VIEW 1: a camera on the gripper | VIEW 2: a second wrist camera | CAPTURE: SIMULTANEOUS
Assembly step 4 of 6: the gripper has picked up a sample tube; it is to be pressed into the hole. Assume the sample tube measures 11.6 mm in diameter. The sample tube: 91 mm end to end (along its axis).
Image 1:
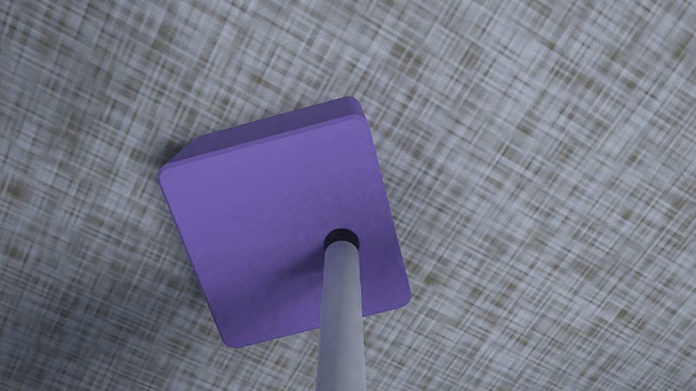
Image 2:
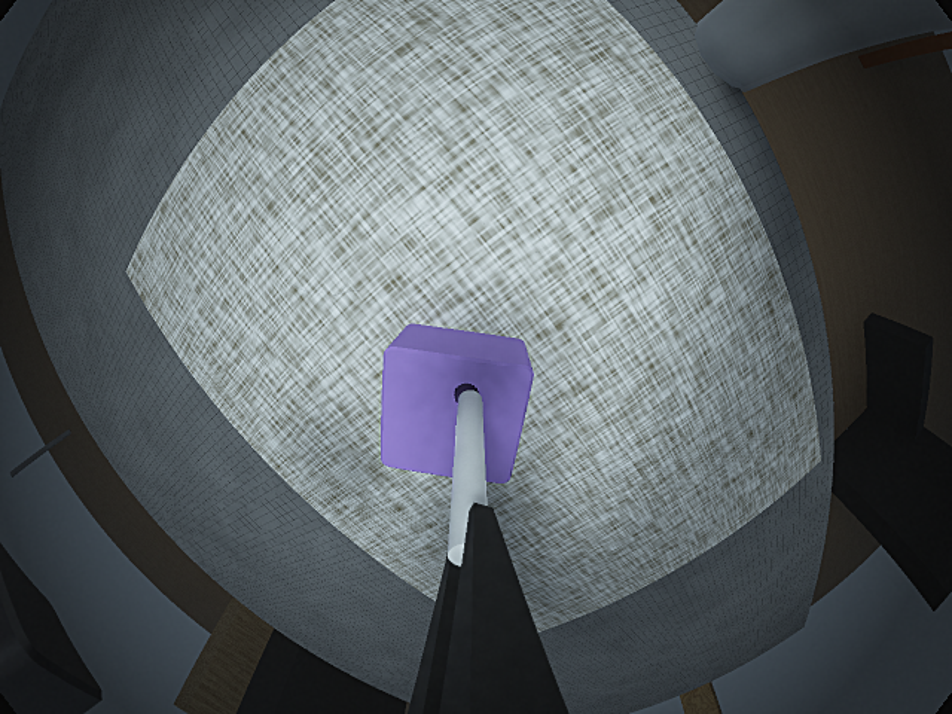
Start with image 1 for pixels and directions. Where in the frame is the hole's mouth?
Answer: [341, 245]

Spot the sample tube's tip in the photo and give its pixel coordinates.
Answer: [341, 254]

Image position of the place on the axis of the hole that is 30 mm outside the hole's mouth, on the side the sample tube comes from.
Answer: [344, 287]

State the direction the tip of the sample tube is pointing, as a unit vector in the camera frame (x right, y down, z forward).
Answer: [-0.01, -0.38, 0.93]

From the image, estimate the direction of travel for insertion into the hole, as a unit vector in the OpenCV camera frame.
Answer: [-0.04, -0.32, 0.95]

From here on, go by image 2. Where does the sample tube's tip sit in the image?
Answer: [470, 399]

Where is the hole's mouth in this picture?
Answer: [466, 395]

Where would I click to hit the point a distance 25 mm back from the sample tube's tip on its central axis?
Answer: [469, 428]

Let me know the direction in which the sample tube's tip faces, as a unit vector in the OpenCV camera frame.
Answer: [-0.01, -0.38, 0.93]

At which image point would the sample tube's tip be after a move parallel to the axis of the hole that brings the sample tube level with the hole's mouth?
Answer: [470, 397]

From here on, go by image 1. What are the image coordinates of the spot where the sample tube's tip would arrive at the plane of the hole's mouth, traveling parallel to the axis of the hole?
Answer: [341, 250]

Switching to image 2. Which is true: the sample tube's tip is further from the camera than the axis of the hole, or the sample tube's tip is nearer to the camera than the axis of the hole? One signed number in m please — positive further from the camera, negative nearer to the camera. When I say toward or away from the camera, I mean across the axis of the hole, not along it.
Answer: 0.001

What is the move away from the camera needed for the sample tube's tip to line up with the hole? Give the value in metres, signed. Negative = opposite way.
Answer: -0.001

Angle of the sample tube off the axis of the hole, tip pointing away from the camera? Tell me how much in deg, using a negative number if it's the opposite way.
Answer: -3

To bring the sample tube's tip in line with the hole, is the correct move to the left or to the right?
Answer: Left

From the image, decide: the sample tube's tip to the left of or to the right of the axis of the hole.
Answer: Right
